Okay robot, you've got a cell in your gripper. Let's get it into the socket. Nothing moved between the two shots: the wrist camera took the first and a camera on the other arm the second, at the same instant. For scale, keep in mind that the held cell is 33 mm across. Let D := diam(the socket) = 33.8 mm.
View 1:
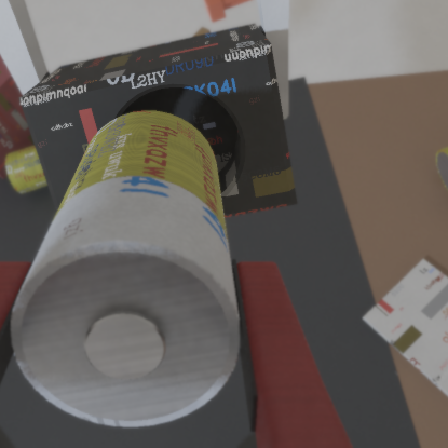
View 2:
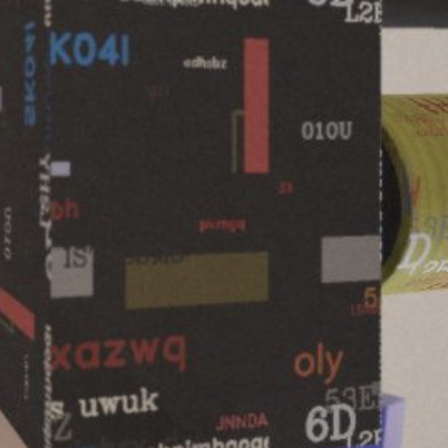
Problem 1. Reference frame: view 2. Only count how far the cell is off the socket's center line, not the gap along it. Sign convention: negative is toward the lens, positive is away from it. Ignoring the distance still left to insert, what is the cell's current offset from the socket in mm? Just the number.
1.8
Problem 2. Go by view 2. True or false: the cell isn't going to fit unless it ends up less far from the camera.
True
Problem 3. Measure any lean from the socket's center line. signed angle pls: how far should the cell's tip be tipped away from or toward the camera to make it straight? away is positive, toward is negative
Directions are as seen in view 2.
+2°
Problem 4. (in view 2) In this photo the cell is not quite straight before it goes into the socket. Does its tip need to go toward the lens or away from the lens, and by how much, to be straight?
Away from the lens, 2°
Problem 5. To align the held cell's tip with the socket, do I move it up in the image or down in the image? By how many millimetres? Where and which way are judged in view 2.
up, 6.2 mm
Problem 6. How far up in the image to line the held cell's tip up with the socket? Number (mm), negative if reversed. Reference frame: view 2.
6.2
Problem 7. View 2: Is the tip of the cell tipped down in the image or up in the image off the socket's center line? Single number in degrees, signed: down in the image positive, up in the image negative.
1
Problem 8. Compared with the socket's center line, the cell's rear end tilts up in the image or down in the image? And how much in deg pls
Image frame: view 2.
up, 1°
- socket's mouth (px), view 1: (175, 152)
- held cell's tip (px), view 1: (149, 175)
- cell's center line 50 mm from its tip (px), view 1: (132, 296)
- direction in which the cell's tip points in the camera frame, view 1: [0.00, -0.38, 0.93]
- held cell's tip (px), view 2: (324, 195)
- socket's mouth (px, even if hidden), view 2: (281, 157)
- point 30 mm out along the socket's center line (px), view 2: (437, 156)
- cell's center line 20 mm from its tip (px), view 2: (423, 190)
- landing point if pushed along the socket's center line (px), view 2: (275, 197)
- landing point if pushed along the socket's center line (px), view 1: (153, 162)
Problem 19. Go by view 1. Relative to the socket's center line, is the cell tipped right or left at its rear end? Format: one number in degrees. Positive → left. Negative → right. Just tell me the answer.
-2
